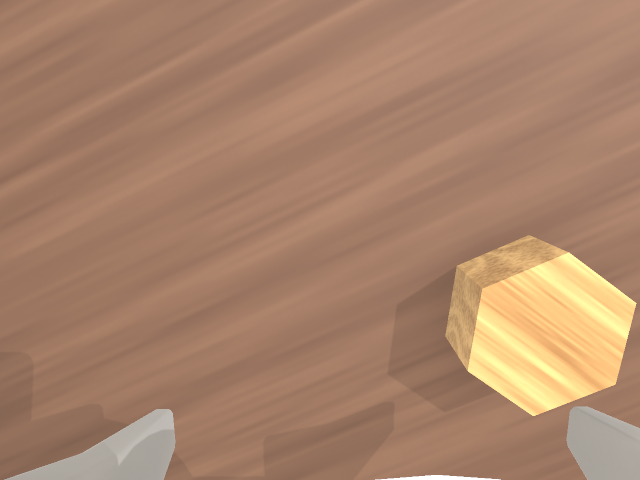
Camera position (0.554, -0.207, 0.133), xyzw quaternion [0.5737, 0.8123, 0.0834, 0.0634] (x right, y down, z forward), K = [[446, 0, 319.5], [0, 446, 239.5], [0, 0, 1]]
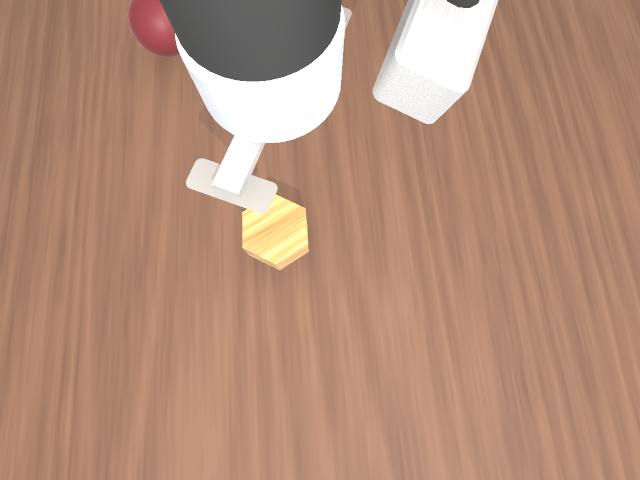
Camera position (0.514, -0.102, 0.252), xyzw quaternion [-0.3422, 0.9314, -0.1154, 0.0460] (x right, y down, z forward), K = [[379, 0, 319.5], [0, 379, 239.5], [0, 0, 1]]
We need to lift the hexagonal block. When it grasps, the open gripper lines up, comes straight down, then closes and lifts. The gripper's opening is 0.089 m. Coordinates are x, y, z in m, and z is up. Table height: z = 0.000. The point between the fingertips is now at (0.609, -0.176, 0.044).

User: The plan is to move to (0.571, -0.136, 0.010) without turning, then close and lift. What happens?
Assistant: It's held firmly, and lifts cleanly.
